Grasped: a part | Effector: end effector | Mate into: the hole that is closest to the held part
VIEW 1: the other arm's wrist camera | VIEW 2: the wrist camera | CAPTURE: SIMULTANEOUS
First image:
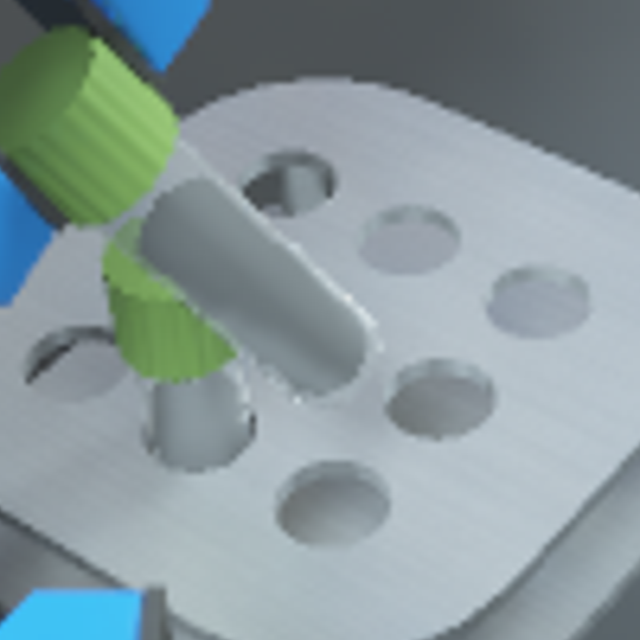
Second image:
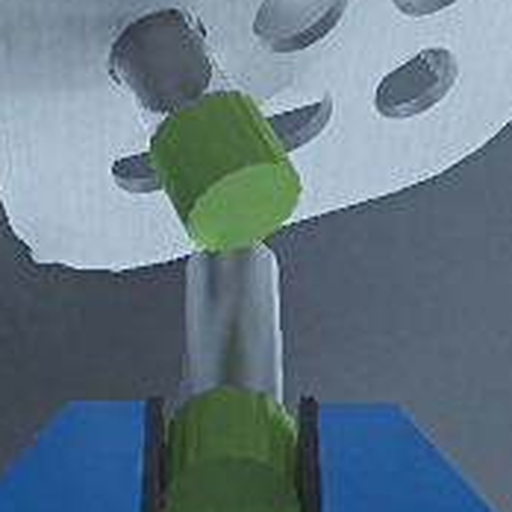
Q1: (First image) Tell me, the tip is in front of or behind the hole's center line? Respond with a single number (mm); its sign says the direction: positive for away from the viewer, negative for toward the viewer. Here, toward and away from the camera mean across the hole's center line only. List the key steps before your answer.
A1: The first image: tip at (337, 364), hole at (332, 503)
The second image: tip at (232, 265), hole at (157, 158)
Let g be the gap along the axis, d the offset away from the first image's camera, and s the offset to the right in the first image
s ≈ 1.7 mm
In the first image it looks 11.1 mm out along the axis: 0.67 g + 0.75 d - 0.01 s = 11.1
In the second image it looks 12.9 mm out along the axis: 0.78 g - 0.26 d + 0.57 s = 12.9
Solving: g = 15.6 mm, d = 0.9 mm
Answer: 0.9

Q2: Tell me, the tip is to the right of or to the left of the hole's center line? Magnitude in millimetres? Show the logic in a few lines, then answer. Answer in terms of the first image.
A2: Tip at (337, 364), hole at (332, 503)
Gap along the axis ≈ 15.6 mm
Pushed straight in, it lands at (351, 492)
Its miss has a component of 20.0 px to the right
Scale that way ≈ 11.68 px/mm
Offset = 20.0 / 11.68 = 1.7 mm
Answer: right, 1.7 mm

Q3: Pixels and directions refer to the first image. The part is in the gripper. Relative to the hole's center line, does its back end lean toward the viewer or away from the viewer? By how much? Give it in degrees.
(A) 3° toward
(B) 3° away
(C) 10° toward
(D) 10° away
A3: A

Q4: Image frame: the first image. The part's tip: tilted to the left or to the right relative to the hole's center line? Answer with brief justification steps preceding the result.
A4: Tip at (337, 364)
30 mm back along its center line: (101, 151)
If it were straight, that would be at (306, 68)
The difference has a component of 213.7 px to the left
At about 13.94 px/mm, that's 213.7 / 13.94 = 15.3 mm
Its back end leans asin(15.3 / 30) = 31° that way, so its tip points to the right
Answer: right
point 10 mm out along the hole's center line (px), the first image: (323, 423)
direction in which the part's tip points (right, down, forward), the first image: [0.54, 0.44, 0.72]
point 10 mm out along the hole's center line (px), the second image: (193, 227)
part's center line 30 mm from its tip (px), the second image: (231, 450)
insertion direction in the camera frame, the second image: [-0.39, -0.78, 0.49]
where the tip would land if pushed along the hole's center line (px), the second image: (173, 157)

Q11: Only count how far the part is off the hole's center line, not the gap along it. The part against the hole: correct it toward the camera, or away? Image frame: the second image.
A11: toward the camera

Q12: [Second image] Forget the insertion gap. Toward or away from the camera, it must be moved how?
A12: Toward the camera
